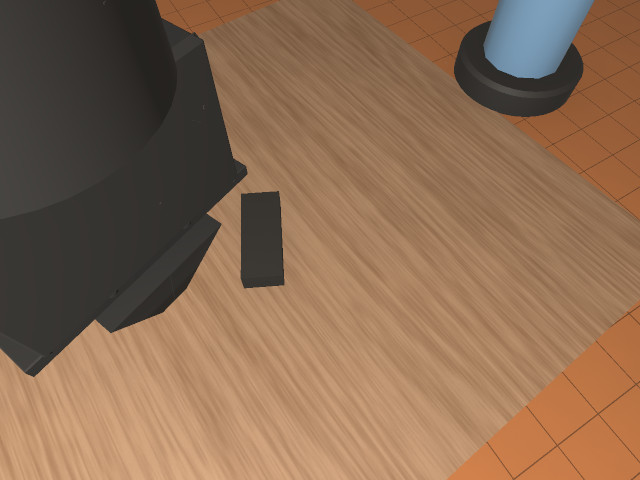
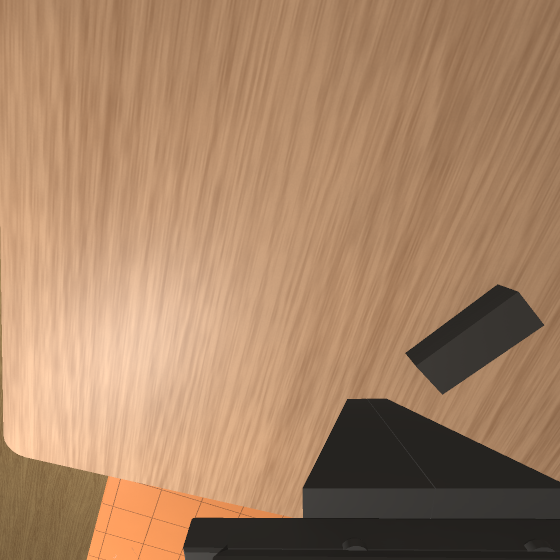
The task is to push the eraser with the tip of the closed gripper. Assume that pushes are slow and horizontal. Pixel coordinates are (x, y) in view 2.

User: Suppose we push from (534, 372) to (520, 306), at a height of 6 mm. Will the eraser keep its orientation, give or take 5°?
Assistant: No
